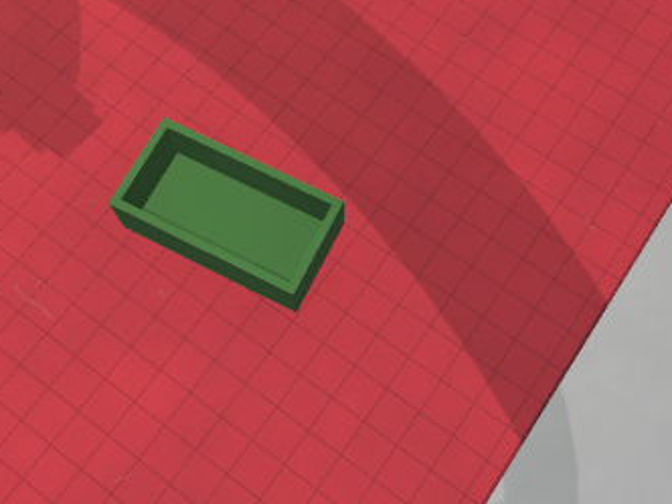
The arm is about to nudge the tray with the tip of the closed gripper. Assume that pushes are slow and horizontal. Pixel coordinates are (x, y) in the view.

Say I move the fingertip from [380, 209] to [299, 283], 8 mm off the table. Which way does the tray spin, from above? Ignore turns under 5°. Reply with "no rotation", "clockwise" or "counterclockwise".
clockwise
